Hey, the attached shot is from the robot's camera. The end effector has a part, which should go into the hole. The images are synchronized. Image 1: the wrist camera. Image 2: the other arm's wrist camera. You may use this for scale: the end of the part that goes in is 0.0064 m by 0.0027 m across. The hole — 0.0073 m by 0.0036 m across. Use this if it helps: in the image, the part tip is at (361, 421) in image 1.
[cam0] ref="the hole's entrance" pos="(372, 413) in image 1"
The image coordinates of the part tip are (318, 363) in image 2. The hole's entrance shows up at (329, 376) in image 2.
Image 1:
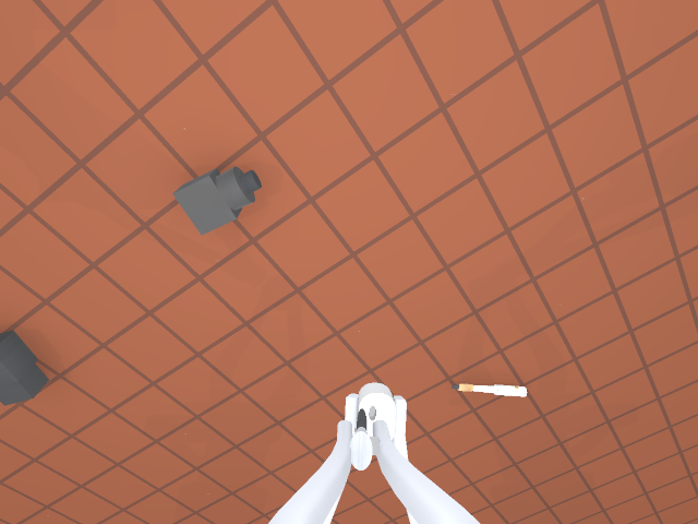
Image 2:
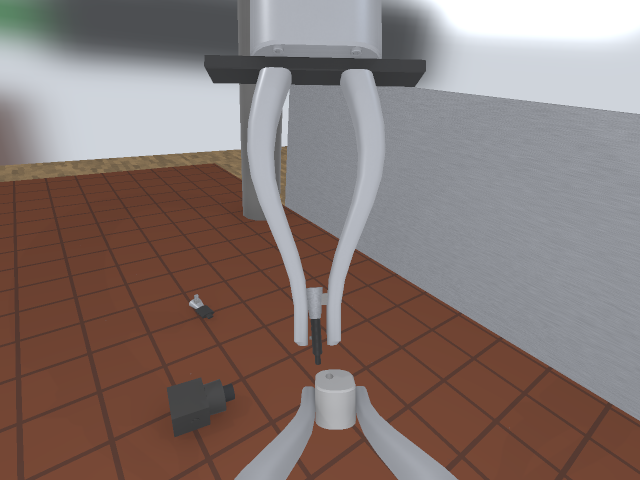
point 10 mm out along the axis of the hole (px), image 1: (374, 422)
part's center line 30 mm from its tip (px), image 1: (361, 446)
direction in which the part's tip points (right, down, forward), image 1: [0.04, 0.10, 0.99]
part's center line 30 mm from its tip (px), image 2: (314, 297)
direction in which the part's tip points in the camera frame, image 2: [0.06, 0.99, -0.12]
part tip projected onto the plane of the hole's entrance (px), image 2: (318, 377)
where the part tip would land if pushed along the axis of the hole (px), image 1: (361, 416)
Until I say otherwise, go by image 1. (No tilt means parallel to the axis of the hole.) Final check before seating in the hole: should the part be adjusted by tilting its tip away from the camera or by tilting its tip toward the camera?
It should be adjusted by tilting its tip 7° toward the camera.
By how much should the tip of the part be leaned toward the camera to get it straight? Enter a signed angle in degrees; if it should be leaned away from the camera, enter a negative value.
7°
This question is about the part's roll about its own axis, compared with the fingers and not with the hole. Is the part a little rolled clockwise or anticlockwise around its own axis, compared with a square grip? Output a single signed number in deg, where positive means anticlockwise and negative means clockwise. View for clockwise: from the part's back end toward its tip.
-1
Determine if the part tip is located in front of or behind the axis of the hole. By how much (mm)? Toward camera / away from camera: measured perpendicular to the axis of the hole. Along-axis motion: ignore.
behind, 0.7 mm
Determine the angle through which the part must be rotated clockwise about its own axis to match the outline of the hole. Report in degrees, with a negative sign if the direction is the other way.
+2
